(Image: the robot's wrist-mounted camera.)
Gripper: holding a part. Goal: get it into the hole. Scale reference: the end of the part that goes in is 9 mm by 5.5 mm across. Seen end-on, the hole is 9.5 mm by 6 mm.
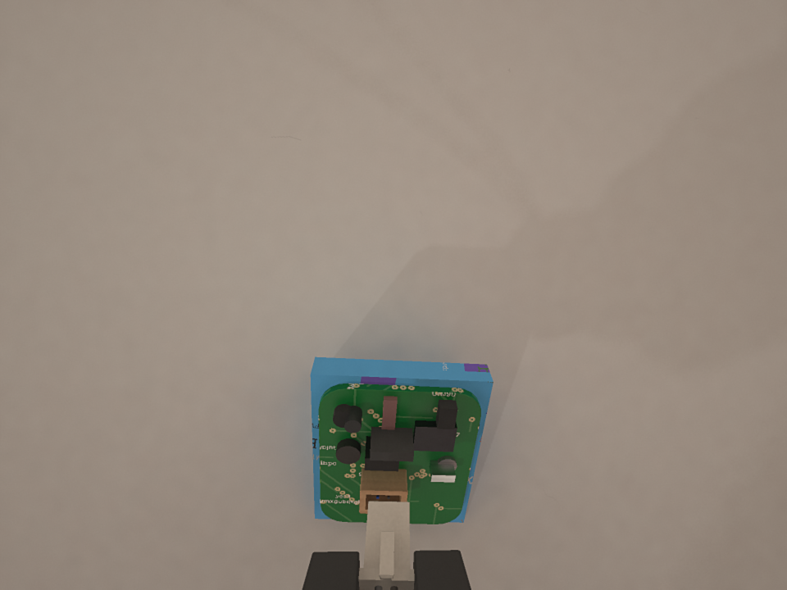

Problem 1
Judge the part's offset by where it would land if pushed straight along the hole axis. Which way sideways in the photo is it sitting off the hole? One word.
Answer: right
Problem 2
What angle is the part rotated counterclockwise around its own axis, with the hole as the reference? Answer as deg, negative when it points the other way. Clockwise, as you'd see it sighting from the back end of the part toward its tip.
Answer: 3.3
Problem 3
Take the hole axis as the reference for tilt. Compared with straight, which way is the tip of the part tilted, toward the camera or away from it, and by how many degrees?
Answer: Toward the camera, 6.3°
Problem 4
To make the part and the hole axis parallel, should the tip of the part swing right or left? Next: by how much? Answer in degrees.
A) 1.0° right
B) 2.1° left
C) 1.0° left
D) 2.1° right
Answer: B
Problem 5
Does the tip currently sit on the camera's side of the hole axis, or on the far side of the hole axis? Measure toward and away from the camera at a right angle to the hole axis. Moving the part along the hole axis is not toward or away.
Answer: Camera's side
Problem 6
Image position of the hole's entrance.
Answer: [383, 502]
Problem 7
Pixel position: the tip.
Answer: [388, 507]
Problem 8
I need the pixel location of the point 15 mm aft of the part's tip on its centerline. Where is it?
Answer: [386, 582]
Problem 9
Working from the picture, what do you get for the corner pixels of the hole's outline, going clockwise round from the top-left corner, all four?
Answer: [366, 494], [401, 495], [399, 510], [365, 509]
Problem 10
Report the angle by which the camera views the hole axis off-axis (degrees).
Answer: 52.8°
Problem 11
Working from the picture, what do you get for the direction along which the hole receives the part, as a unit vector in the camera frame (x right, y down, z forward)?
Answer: [-0.02, -0.44, 0.90]
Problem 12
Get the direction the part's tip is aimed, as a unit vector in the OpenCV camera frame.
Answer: [0.02, -0.54, 0.84]
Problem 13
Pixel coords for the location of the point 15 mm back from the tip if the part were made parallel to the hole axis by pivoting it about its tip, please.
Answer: [389, 578]
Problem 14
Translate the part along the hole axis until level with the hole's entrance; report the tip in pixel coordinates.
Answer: [388, 458]
